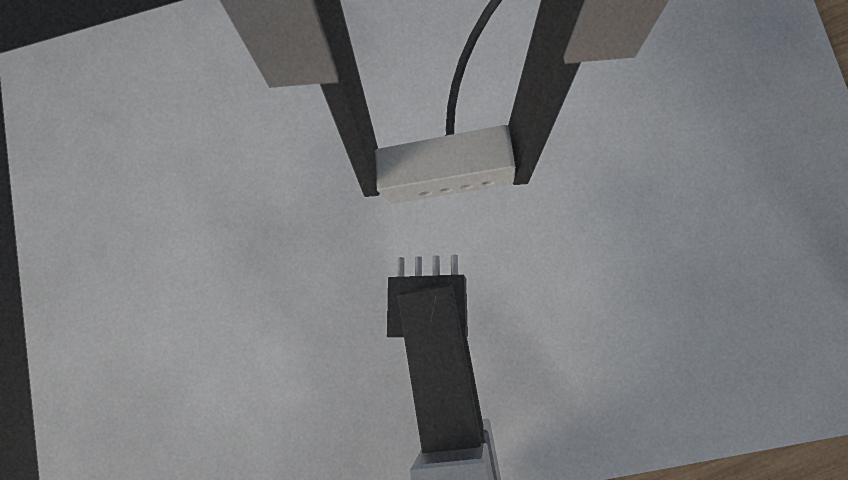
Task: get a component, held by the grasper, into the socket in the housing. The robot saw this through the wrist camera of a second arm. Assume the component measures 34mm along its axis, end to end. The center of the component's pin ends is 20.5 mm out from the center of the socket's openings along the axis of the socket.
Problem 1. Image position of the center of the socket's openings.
(456, 188)

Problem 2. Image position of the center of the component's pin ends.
(427, 256)

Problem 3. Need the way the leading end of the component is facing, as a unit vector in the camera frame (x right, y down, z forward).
[0.00, -0.97, 0.25]

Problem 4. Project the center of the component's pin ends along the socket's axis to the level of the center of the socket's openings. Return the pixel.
(422, 212)

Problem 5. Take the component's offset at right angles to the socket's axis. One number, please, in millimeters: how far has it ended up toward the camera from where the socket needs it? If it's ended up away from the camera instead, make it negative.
-26.5 mm

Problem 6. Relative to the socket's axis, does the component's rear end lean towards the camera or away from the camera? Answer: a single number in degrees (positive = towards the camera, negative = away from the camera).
3
